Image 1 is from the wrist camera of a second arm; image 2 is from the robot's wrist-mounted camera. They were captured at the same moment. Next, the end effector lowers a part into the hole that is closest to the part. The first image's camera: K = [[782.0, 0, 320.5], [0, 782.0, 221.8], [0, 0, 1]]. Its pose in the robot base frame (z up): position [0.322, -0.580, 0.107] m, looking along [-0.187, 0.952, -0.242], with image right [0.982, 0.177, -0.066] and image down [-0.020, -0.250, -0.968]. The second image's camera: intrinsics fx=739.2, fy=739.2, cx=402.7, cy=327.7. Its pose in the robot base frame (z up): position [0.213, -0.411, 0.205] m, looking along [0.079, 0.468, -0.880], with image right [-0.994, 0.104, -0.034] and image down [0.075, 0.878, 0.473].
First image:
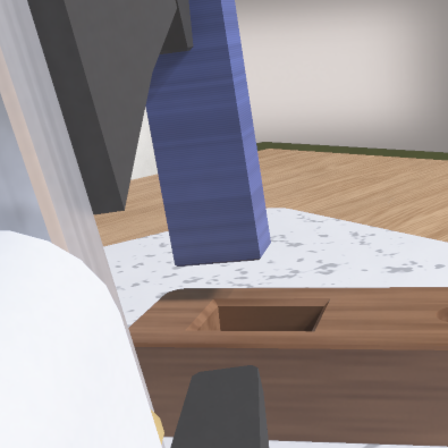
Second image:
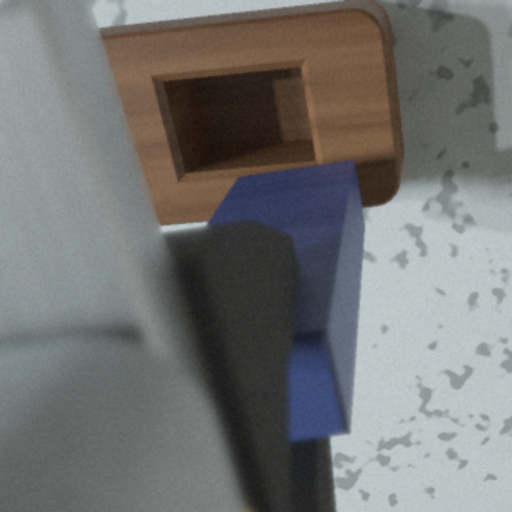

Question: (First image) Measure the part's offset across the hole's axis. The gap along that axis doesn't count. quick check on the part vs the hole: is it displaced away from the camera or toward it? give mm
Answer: away from the camera, 20 mm
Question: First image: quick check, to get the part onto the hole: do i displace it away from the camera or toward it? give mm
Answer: toward the camera, 20 mm
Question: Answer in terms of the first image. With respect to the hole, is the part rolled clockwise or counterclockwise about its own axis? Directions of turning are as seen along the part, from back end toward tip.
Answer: Counterclockwise
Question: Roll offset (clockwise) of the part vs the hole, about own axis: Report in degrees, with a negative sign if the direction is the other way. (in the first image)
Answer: -2.3
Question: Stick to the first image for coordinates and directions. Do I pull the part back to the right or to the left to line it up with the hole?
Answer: right
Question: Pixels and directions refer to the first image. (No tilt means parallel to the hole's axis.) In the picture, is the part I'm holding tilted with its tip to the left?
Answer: No
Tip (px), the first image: (224, 256)
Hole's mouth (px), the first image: (260, 313)
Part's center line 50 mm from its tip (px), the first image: (197, 93)
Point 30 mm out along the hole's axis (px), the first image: (251, 213)
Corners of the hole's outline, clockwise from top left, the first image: (217, 300), (323, 300), (309, 328), (193, 328)
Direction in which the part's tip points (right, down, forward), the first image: [0.13, 0.96, 0.25]
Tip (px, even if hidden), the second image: (303, 200)
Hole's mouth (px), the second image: (239, 123)
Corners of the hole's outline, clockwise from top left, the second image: (160, 82), (299, 67), (315, 163), (183, 175)
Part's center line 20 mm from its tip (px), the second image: (293, 229)
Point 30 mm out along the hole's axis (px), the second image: (205, 157)
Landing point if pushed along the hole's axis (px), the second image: (311, 184)
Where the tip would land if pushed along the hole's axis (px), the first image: (228, 294)
